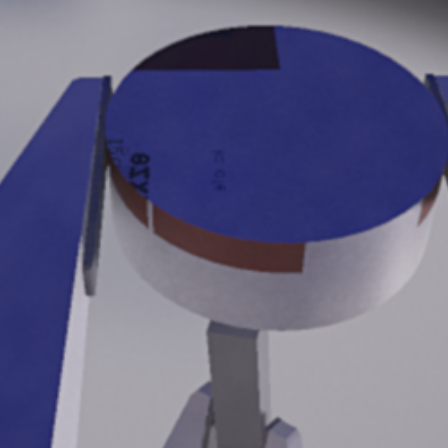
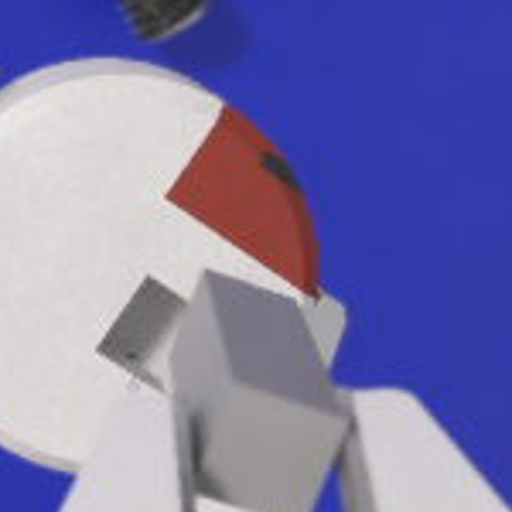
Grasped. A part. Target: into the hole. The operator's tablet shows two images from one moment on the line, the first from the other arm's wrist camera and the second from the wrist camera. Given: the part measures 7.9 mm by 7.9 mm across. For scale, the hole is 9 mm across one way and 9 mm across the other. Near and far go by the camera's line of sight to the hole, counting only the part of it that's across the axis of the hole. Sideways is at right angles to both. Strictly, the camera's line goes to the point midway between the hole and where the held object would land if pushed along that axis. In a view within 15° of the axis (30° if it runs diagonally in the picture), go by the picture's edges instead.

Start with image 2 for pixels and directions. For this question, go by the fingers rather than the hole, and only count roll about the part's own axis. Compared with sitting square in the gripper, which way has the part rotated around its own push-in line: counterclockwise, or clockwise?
It has rotated clockwise, by 21 degrees.
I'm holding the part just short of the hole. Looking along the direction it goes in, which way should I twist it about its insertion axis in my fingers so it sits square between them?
Counterclockwise
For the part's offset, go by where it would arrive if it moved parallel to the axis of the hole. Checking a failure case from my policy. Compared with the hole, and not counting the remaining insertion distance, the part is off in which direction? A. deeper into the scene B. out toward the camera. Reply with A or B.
B
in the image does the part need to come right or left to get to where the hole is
left
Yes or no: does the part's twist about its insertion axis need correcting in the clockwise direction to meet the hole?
Yes
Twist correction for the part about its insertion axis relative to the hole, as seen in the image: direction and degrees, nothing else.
clockwise 15°
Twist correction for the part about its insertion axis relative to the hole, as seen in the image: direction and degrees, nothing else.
clockwise 15°
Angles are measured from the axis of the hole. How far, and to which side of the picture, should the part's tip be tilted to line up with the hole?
6° to the left
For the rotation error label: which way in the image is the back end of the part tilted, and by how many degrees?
Left, 6°
